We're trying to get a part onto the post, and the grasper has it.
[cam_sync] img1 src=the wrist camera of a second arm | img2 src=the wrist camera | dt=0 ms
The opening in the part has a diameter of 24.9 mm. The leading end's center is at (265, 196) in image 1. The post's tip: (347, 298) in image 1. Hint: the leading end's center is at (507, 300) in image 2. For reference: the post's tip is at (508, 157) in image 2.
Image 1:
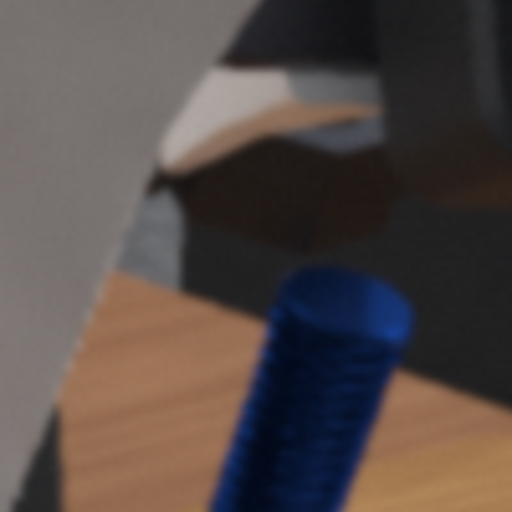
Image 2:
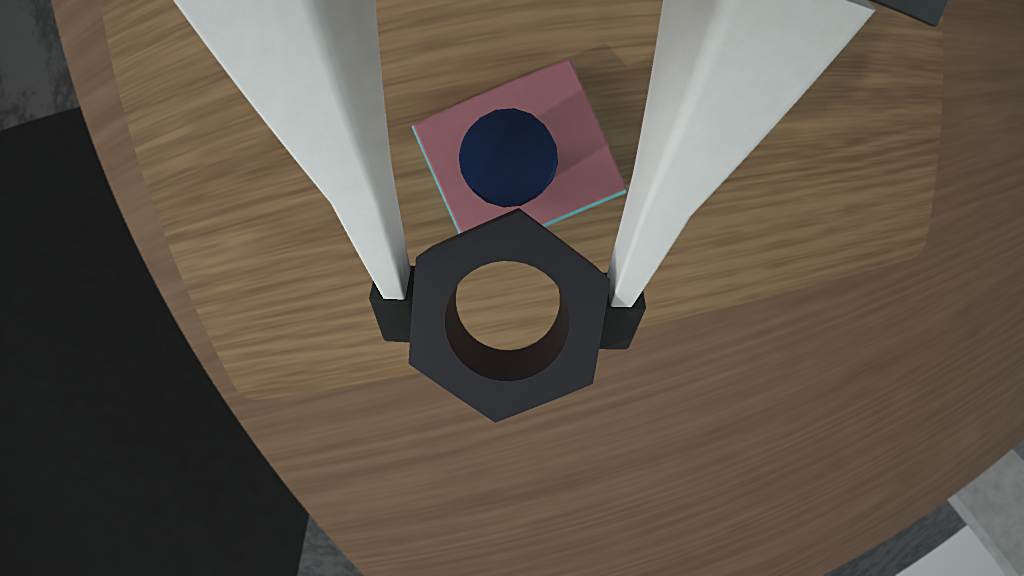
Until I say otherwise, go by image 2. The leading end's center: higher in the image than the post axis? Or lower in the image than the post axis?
Lower

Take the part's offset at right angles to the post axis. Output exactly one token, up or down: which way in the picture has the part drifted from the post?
down

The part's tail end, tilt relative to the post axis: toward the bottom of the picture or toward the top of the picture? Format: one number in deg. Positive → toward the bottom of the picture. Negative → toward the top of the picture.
0

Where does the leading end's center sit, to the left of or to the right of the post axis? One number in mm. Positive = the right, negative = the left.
-0.1
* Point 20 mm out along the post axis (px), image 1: (383, 194)
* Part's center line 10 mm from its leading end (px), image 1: (280, 147)
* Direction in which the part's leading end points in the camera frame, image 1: [-0.16, 0.81, 0.57]
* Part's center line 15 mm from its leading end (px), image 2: (507, 316)
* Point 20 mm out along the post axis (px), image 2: (507, 150)
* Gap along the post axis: 1.1 mm
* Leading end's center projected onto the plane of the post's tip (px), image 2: (507, 299)
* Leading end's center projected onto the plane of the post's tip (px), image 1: (263, 202)
